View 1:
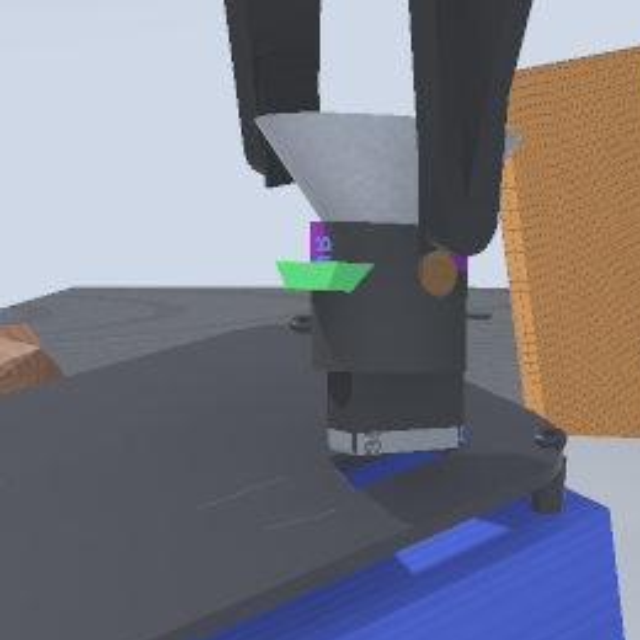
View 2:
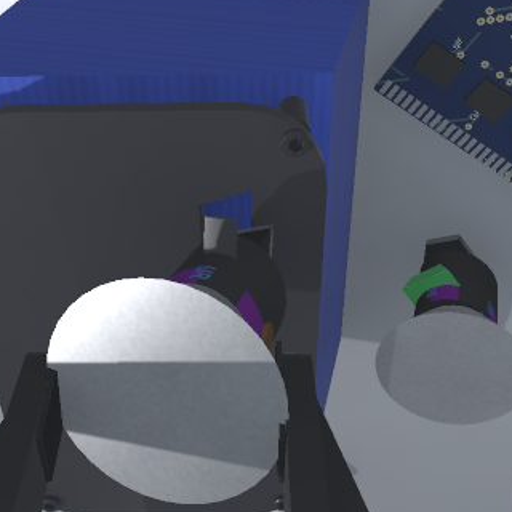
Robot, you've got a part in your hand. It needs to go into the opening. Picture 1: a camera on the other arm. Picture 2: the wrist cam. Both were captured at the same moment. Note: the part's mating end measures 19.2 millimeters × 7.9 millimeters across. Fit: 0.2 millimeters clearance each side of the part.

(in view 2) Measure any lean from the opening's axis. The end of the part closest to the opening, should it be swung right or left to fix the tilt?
It should be swung left.
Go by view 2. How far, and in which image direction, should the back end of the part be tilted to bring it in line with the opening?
16.1° to the right
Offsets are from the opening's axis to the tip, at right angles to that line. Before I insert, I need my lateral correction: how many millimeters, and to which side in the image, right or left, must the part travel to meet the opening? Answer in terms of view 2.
3.9 mm, left
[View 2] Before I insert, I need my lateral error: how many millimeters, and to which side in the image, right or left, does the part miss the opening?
3.9 mm, right
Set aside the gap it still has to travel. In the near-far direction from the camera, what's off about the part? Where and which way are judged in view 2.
It's too far from the camera.
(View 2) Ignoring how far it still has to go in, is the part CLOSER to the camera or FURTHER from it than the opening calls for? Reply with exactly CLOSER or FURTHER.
FURTHER
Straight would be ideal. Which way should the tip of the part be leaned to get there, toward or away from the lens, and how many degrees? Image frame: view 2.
Toward the lens, 13.9°
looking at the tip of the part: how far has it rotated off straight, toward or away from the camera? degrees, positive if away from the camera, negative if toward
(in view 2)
+13.9°
